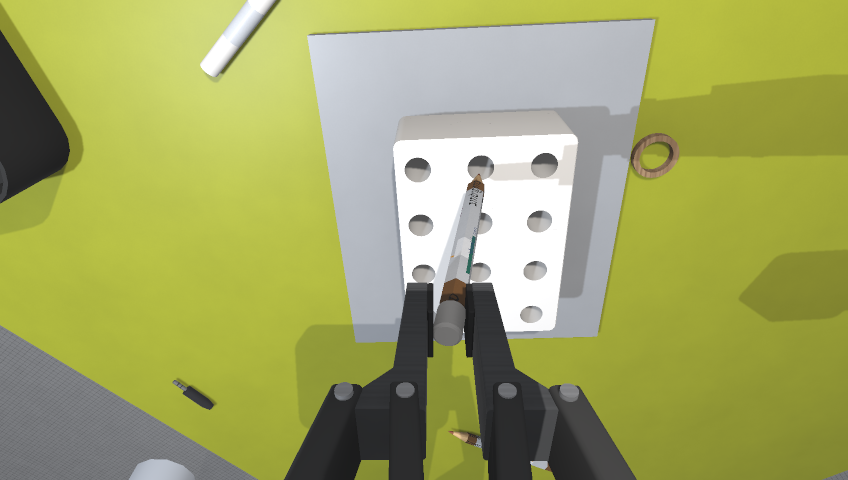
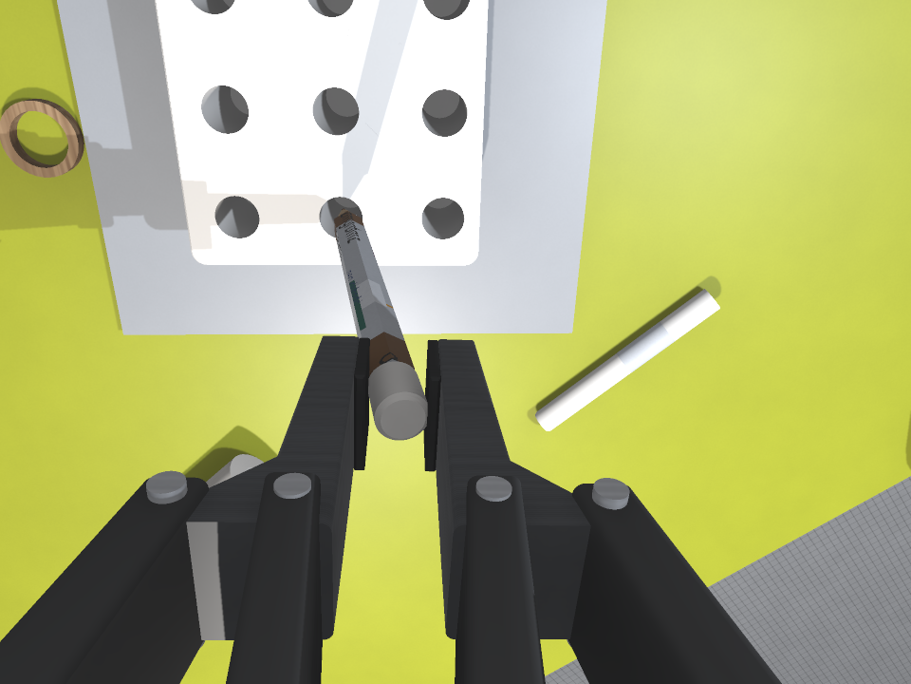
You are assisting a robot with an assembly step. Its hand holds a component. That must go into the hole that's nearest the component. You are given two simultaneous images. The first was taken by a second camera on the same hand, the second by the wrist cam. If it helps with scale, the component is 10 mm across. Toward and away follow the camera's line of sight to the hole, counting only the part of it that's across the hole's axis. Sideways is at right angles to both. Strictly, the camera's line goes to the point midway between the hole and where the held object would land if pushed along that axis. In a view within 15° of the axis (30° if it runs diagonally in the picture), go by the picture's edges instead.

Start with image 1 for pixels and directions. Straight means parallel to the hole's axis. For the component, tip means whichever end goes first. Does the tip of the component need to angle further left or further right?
Further left
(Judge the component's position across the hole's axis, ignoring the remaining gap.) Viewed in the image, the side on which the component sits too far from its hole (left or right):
Left
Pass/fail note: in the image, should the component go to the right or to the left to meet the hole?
To the right
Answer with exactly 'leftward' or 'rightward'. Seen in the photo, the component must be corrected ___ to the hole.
rightward
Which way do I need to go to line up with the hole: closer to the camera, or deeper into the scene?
Closer to the camera.
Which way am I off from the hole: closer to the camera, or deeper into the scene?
Deeper into the scene.
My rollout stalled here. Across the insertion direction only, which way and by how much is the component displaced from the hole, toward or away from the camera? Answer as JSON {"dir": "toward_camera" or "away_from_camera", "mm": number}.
{"dir": "away_from_camera", "mm": 3.0}
